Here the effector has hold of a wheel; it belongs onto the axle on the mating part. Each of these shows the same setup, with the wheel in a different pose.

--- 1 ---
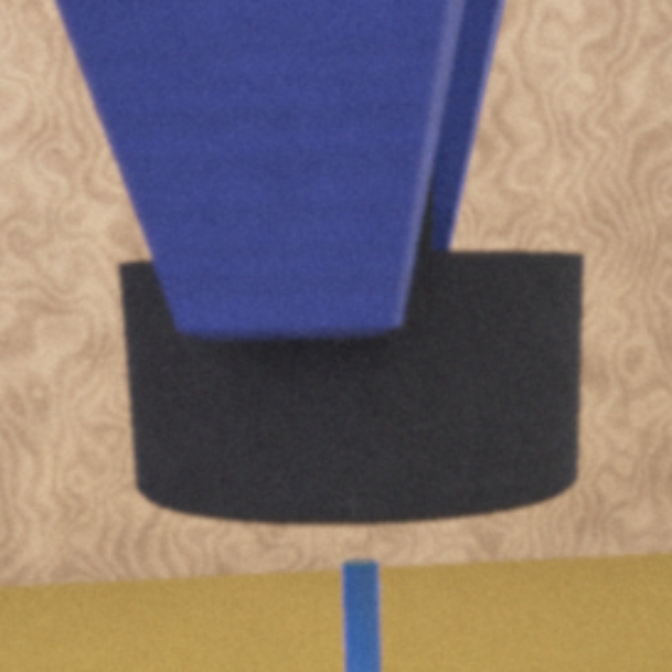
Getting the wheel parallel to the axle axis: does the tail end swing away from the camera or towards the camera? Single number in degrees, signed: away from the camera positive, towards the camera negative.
0.0
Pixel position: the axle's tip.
(360, 560)
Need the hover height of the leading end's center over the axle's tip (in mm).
8

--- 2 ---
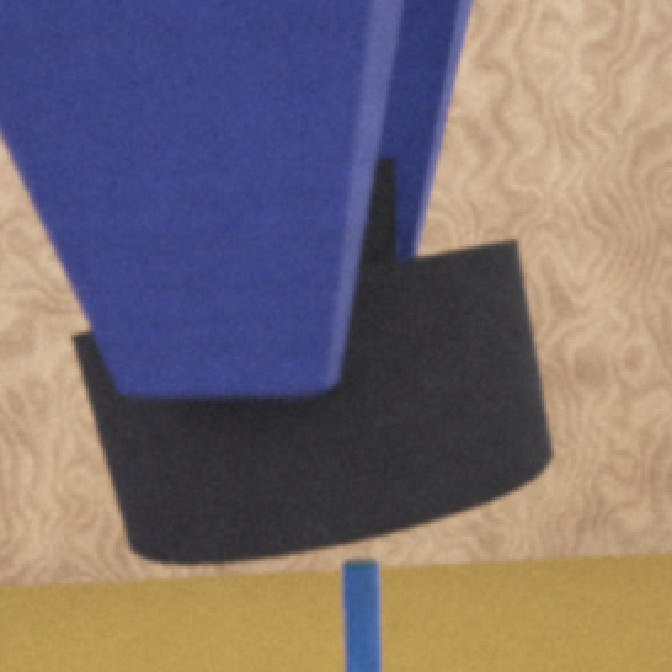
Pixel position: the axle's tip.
(360, 560)
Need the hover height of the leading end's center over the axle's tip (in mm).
6

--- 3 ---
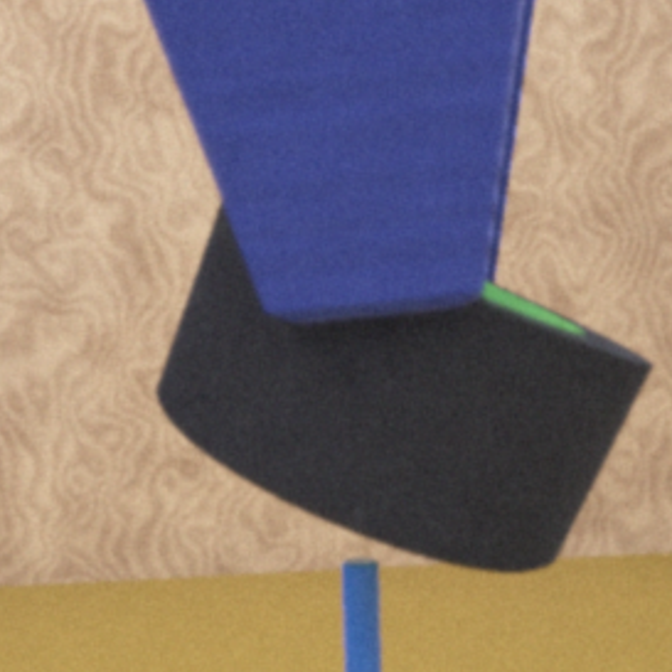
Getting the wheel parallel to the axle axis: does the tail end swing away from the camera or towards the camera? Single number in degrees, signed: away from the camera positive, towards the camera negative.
6.1
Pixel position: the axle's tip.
(360, 560)
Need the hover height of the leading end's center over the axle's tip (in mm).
9

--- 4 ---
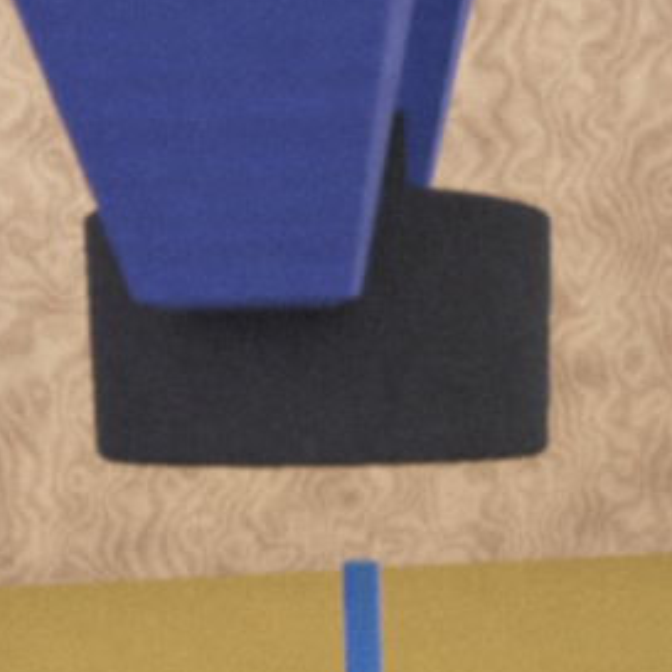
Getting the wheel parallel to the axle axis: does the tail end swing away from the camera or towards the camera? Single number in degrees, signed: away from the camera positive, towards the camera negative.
-5.3
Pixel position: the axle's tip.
(360, 560)
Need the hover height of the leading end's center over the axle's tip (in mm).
11

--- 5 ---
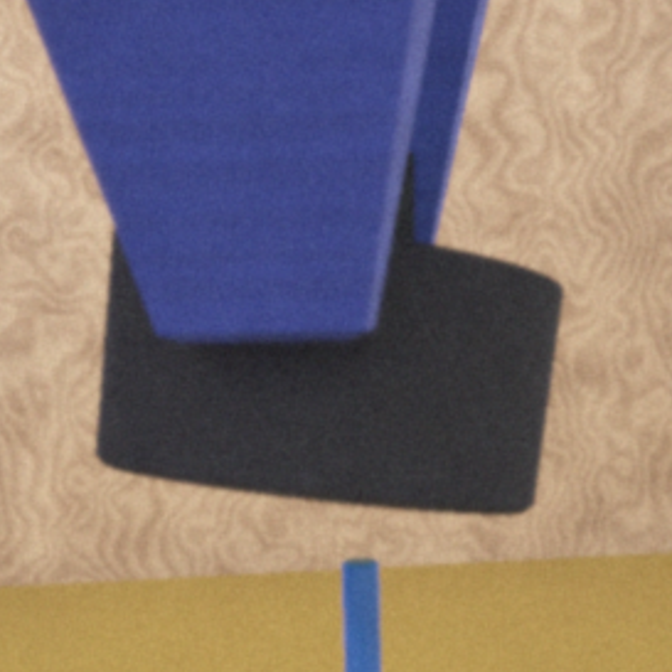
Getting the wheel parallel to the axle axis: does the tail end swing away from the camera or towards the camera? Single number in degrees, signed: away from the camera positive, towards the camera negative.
-6.2
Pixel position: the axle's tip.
(360, 560)
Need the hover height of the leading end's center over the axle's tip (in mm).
8

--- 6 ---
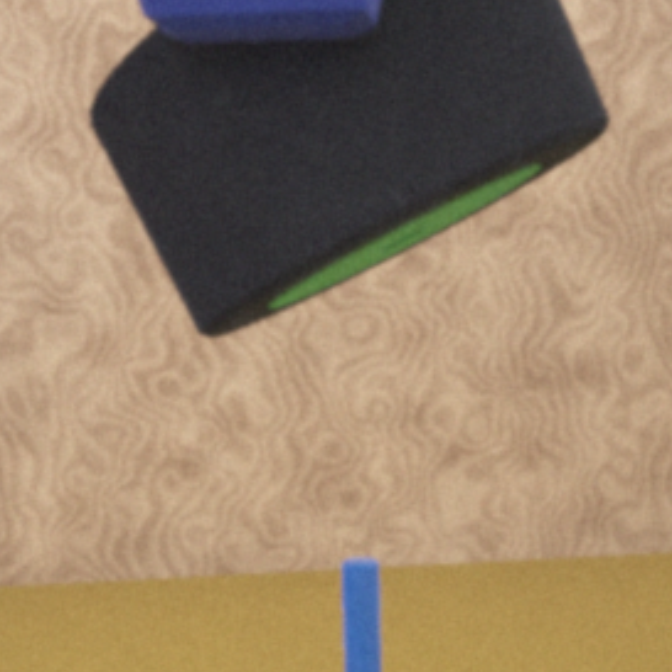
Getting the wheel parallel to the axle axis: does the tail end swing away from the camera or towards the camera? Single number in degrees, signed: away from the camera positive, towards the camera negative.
-1.8
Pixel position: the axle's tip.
(360, 560)
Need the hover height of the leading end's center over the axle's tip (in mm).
32

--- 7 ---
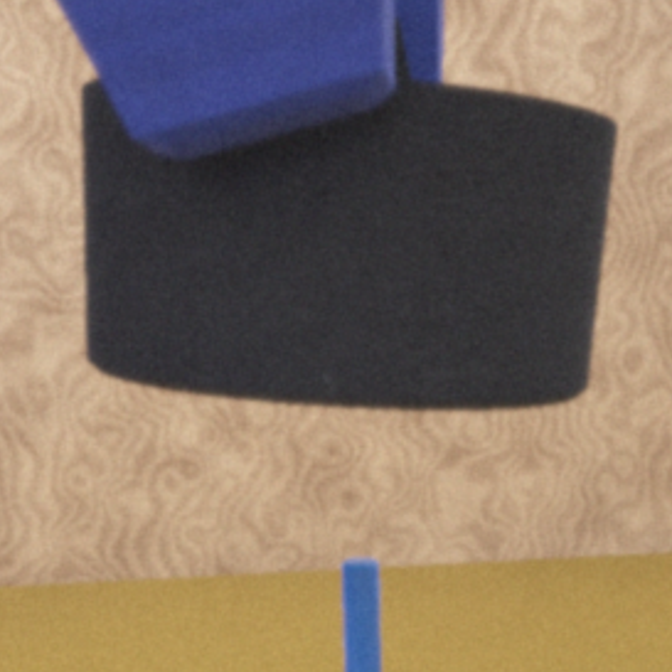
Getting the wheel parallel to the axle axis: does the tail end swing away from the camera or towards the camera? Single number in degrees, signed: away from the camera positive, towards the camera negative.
2.1
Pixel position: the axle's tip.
(360, 560)
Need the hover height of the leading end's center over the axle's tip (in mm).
20

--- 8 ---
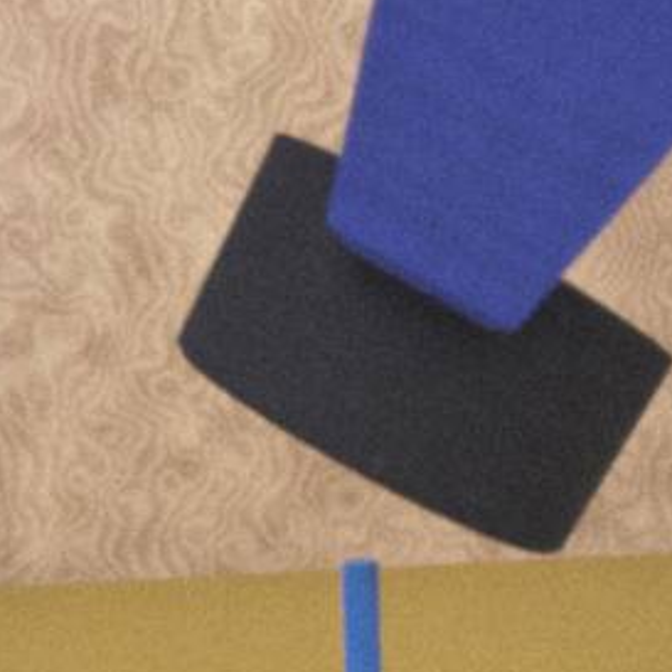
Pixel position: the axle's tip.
(360, 560)
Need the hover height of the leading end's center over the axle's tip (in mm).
11
